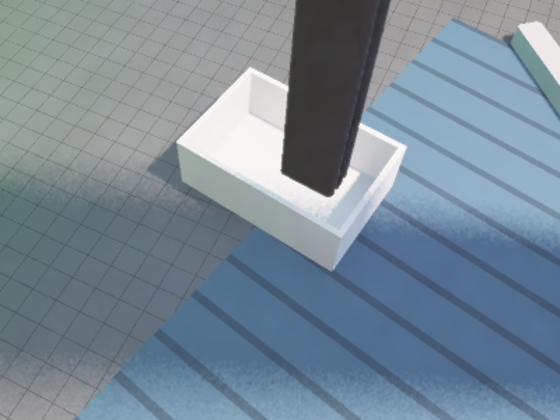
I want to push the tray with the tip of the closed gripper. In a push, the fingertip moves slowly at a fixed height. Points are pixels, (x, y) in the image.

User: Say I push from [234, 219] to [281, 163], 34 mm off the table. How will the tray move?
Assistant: It slides along with almost no turn.
